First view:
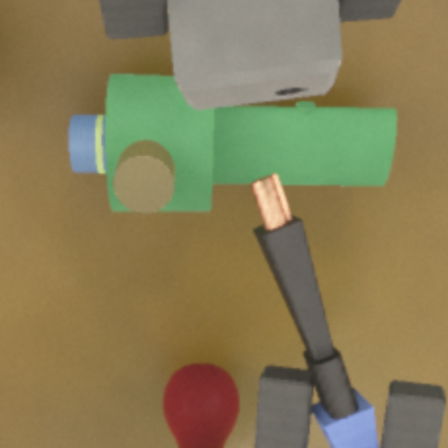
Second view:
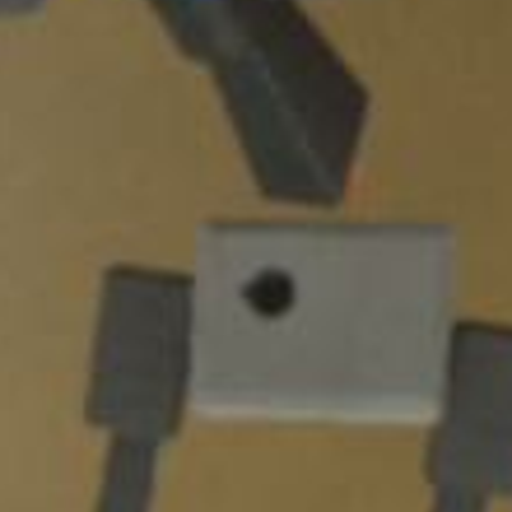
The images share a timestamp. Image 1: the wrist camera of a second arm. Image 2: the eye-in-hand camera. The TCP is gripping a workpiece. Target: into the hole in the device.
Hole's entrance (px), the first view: x=289, y=91
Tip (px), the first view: x=260, y=179
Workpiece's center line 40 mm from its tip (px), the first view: x=338, y=401
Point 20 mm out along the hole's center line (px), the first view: x=299, y=232
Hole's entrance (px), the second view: x=271, y=293
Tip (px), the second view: x=337, y=185
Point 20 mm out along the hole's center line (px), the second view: x=264, y=261
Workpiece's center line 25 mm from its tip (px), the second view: x=249, y=32
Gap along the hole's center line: 11.1 mm
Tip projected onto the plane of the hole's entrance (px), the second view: x=336, y=208
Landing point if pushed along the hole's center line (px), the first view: x=255, y=105

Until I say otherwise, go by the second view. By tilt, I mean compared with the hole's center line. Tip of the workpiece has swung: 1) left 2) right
2

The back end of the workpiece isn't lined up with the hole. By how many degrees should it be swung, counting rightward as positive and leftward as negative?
+13.9°

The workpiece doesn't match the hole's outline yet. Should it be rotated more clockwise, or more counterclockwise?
It should be rotated more counterclockwise.

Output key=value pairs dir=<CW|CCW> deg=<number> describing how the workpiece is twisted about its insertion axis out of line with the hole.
dir=CW deg=10.3

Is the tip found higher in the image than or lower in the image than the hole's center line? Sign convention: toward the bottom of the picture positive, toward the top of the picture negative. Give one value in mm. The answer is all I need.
-6.9

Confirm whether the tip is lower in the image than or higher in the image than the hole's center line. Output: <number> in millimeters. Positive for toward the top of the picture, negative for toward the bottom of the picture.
6.9

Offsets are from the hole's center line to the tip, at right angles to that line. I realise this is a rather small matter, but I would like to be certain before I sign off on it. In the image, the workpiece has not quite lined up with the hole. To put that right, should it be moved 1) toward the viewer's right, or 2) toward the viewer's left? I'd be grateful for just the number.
2

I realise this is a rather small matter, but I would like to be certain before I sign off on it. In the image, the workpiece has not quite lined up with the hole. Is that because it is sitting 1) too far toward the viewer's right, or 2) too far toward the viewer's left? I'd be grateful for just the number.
1

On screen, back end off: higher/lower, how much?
Higher, 13.8°

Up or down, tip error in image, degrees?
Down 13.8°

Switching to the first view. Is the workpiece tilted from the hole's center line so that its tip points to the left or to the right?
Left

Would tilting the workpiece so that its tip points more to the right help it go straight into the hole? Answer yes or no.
yes
